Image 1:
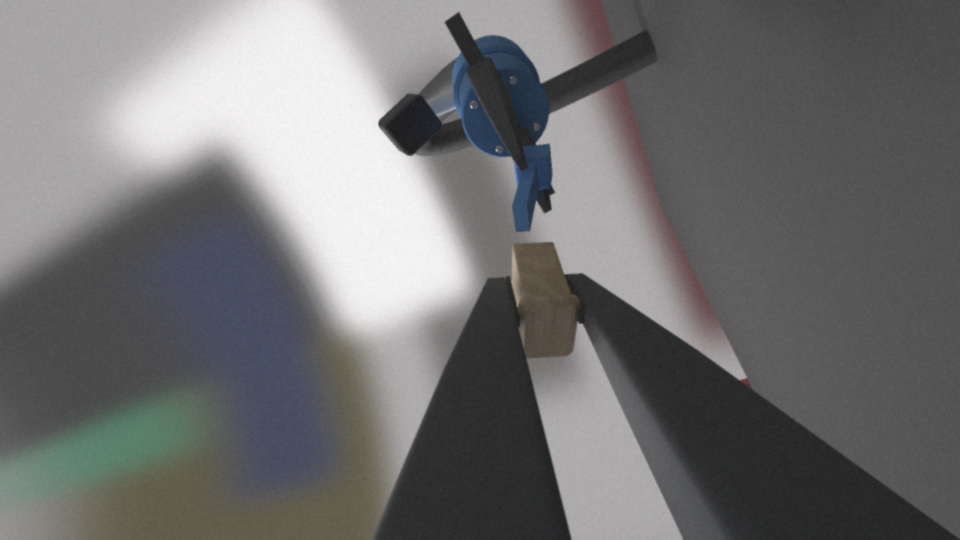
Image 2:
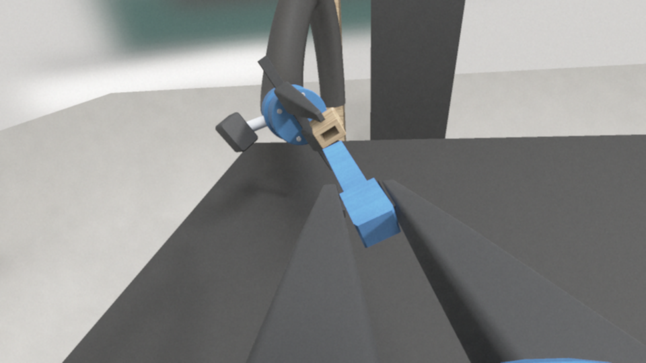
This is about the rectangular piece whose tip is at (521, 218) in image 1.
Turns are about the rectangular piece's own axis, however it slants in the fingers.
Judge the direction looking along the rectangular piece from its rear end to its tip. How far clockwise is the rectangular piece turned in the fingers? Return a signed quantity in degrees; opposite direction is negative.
-19
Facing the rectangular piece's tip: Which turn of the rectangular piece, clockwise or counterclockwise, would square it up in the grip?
counterclockwise
